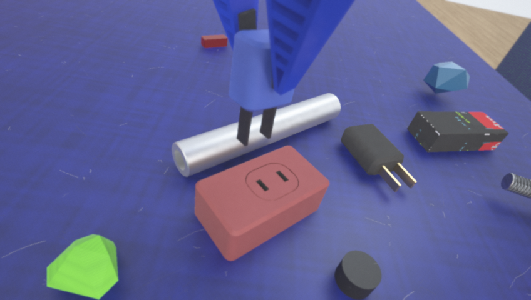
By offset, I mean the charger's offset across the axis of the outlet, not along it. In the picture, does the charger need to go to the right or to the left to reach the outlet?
It needs to go to the right.

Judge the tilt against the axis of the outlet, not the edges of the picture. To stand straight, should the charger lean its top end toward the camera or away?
toward

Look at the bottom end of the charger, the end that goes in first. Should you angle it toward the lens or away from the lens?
away
